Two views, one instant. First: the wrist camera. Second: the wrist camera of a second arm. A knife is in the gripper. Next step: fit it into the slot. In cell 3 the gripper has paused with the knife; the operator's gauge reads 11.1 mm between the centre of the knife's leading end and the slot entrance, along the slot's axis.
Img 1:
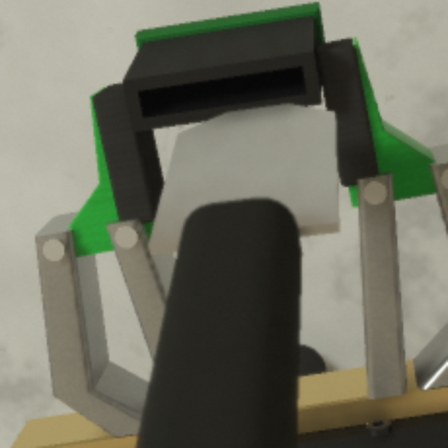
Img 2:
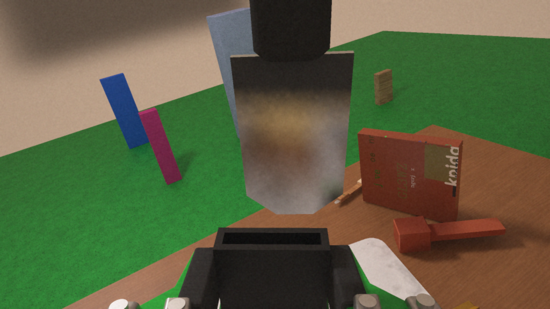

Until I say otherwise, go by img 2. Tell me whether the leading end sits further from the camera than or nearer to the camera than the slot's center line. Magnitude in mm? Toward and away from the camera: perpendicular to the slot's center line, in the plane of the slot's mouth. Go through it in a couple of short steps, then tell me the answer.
Img 2: leading end at (294, 213), slot at (271, 238)
Img 1: leading end at (258, 109), slot at (221, 92)
Let g be the gap along the axis, d the offset away from img 2's camera, and s the offset to the right in img 2
s ≈ 7.3 mm
In img 2 it looks 7.2 mm out along the axis: 0.74 g + 0.67 d - 0.03 s = 7.2
In img 1 it looks 1.5 mm out along the axis: 0.29 g - 0.87 d - 0.39 s = 1.5
Solving: g = 11.2 mm, d = -1.3 mm
Final answer: Nearer, 1.3 mm

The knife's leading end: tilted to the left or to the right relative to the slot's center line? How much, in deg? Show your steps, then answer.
Leading end at (294, 213)
50 mm back along its center line: (291, 49)
If it were straight, that would be at (295, 44)
The difference has a component of 5.0 px to the left
At about 4.34 px/mm, that's 5.0 / 4.34 = 1.2 mm
Its rear end leans asin(1.2 / 50) = 1° that way, so its leading end points to the right
Final answer: Right, 1°

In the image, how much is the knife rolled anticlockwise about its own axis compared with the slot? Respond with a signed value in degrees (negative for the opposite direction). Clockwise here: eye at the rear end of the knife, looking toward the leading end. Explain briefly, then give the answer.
Across its leading end, its midline runs from (276, 213) to (312, 213)
Matched to the slot, that would run from (276, 213) to (312, 212)
So it's rolled about 0°
Final answer: 0

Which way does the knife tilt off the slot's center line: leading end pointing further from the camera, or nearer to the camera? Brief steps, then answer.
If it were straight, the knife would be seen about 52° from end-on
It's seen about 47° from end-on
Its rear end leans 52 - 47 = 5° nearer to the camera, so its leading end points further from the camera
Final answer: Further
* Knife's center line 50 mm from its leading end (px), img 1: (242, 242)
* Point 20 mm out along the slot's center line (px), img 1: (213, 124)
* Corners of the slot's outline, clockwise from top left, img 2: (224, 232), (320, 232), (321, 244), (221, 244)
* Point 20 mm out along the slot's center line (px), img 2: (270, 186)
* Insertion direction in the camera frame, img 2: [0.02, 0.88, 0.47]
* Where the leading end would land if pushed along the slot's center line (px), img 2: (294, 241)
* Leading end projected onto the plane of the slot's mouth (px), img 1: (260, 92)

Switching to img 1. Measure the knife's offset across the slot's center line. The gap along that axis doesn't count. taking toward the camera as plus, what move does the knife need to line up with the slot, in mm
-1.4 mm

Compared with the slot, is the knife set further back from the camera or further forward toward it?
Further forward
